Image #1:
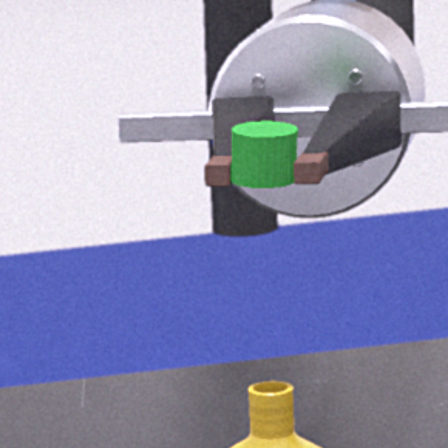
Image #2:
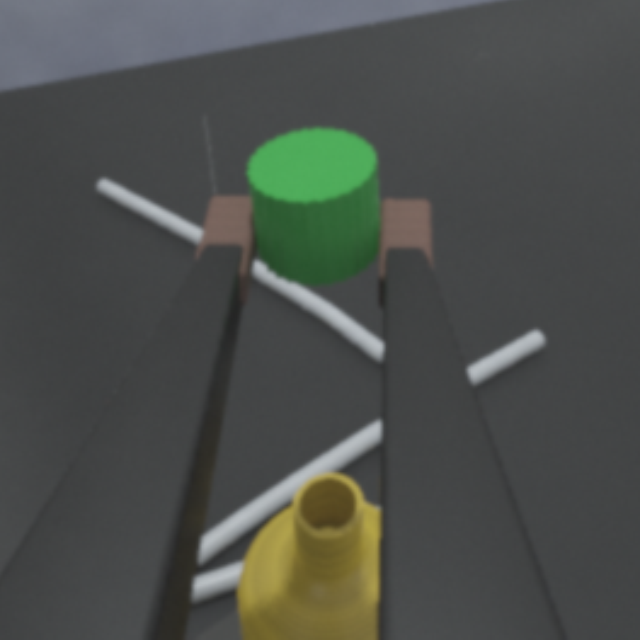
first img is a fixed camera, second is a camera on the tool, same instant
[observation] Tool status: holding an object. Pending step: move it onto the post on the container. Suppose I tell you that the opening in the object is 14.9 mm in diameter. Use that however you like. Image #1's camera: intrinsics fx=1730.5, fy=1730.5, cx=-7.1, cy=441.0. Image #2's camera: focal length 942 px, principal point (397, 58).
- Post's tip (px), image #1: (270, 387)
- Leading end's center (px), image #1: (263, 180)
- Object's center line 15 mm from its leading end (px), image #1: (264, 132)
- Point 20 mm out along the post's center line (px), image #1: (268, 327)
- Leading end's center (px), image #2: (320, 244)
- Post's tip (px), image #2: (328, 503)
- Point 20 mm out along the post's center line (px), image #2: (326, 438)
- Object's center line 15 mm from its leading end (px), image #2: (312, 168)
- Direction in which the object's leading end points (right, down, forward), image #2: [0.04, 0.88, 0.47]
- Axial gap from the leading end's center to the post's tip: 67.6 mm
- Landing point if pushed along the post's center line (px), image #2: (326, 500)
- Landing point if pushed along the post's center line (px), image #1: (271, 388)
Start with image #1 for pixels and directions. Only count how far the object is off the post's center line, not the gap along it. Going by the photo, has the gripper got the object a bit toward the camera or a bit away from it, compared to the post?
A bit toward the camera, 0.8 mm.
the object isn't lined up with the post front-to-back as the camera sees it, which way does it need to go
back, away from the camera
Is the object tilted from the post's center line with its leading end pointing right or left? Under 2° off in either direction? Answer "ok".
Left
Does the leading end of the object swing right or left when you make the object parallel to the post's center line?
Right
